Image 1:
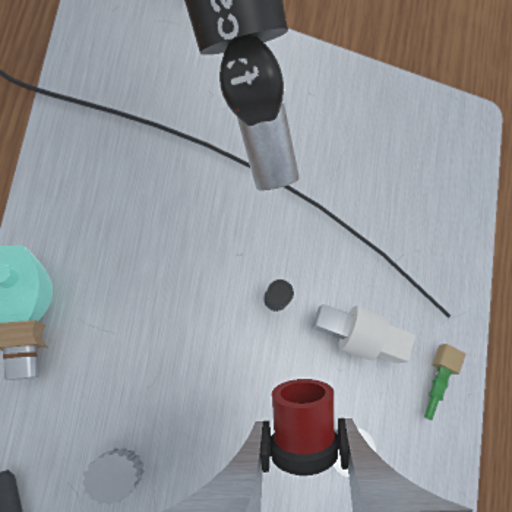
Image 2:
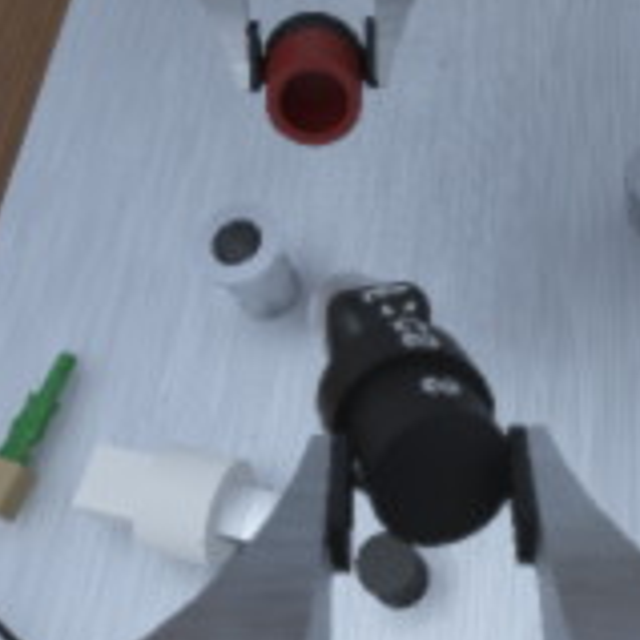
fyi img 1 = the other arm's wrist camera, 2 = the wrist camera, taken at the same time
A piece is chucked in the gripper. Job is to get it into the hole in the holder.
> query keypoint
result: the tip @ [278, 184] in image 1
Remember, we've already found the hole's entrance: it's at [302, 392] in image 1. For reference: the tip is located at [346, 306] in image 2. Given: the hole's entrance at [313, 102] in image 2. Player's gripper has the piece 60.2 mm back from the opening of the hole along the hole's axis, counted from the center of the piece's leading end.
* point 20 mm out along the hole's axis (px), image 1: [301, 331]
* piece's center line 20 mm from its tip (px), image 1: [257, 100]
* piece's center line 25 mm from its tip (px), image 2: [384, 373]
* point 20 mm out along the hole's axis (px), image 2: [313, 145]
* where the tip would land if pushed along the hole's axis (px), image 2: [340, 142]
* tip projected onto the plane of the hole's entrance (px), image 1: [287, 380]
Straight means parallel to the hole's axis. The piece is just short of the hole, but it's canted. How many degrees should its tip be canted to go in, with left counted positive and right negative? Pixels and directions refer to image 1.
+11°
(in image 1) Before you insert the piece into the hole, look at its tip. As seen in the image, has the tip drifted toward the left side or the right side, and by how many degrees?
The right side, 11 degrees
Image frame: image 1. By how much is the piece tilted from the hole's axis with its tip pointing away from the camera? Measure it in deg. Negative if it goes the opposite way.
11
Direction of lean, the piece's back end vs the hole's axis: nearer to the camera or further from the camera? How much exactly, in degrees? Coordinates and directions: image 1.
11° nearer
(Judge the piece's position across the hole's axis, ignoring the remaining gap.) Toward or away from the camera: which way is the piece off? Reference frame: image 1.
Away from the camera
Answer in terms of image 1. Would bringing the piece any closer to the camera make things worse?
No
